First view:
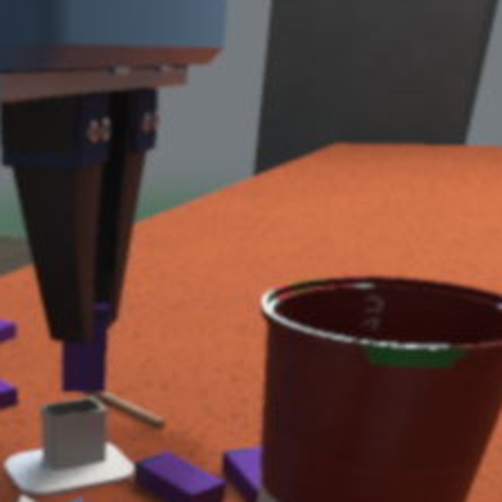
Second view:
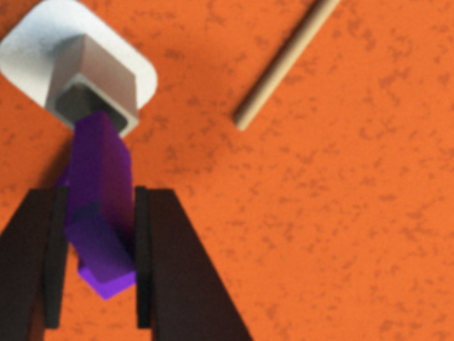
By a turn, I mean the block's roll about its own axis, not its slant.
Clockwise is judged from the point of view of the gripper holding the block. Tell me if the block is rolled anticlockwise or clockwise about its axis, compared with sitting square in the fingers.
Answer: Anticlockwise
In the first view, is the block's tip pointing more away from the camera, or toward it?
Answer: Away
